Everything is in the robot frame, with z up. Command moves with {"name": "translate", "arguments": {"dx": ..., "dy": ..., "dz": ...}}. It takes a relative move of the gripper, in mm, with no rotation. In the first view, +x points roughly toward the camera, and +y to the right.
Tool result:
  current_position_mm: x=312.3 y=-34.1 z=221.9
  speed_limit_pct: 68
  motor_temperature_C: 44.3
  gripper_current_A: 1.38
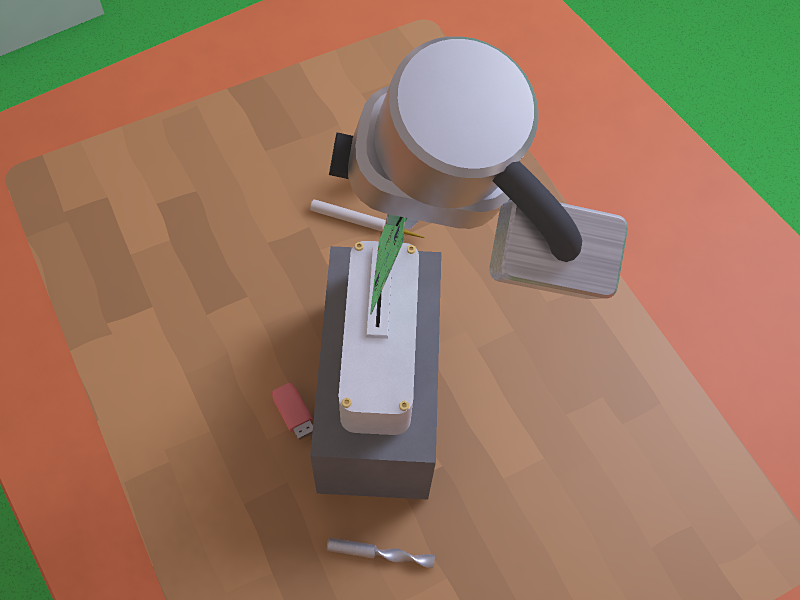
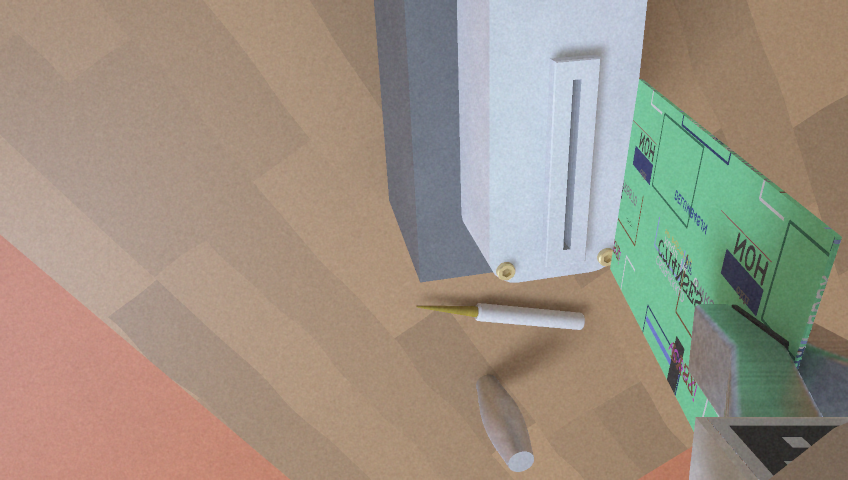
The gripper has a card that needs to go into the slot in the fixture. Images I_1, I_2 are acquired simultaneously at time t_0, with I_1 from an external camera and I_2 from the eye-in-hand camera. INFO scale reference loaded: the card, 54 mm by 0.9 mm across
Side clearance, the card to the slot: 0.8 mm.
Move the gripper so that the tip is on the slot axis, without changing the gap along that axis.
{"name": "translate", "arguments": {"dx": -7.0, "dy": 2.6, "dz": 0.0}}
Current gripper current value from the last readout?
1.38 A
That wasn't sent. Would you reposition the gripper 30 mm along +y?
{"name": "translate", "arguments": {"dx": 0.0, "dy": 30.0, "dz": 0.0}}
